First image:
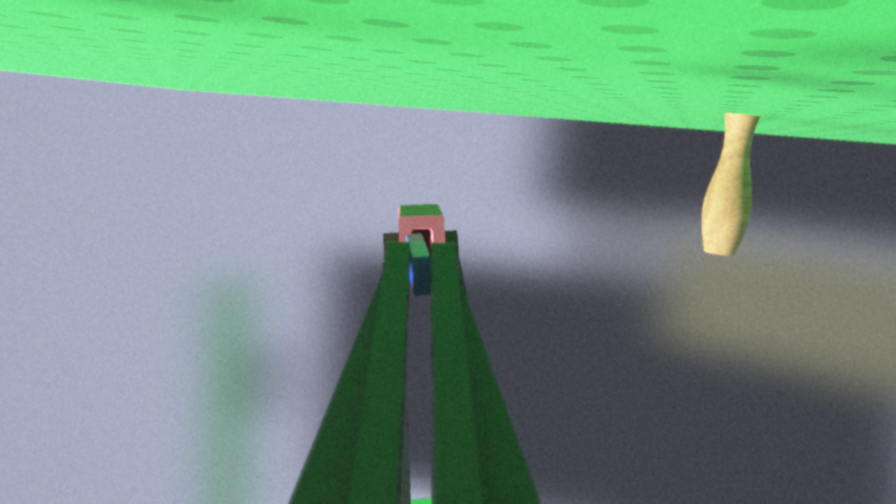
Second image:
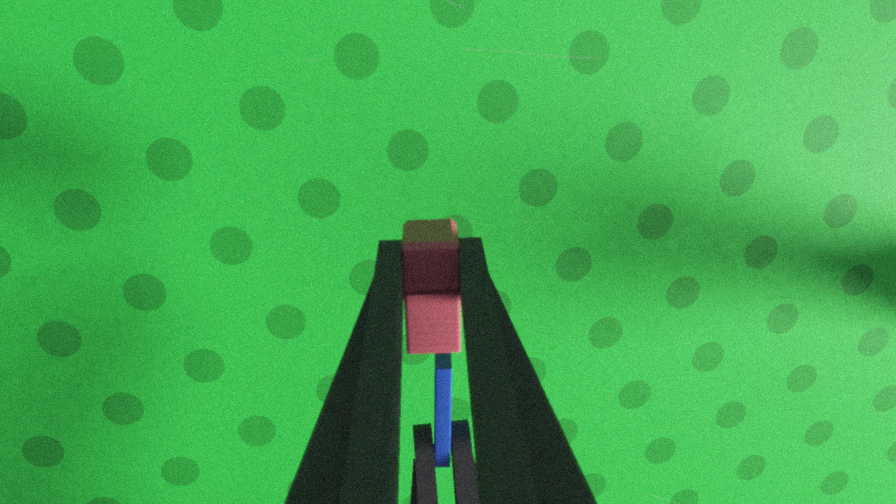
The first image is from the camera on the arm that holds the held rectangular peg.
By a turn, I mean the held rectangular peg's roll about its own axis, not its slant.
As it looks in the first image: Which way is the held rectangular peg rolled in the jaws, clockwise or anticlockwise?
anticlockwise

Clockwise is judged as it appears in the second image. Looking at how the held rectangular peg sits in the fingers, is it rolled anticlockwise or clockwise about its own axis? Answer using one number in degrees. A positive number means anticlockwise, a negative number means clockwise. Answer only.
-4

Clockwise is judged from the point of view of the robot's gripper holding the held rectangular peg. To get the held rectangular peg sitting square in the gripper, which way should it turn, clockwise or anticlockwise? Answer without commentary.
clockwise
